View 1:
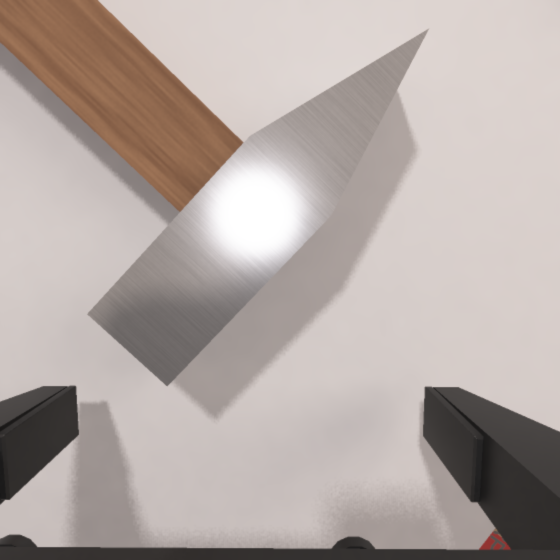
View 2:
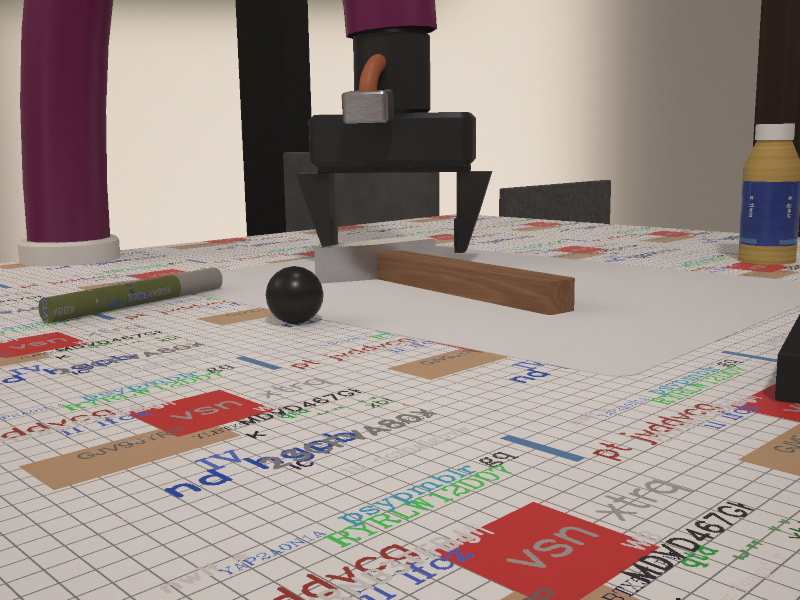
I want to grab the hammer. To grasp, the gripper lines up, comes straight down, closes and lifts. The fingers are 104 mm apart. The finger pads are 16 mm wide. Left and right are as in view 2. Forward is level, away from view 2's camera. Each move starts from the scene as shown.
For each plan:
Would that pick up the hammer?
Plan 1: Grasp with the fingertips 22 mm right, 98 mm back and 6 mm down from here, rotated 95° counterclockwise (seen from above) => No.
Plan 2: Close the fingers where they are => No.
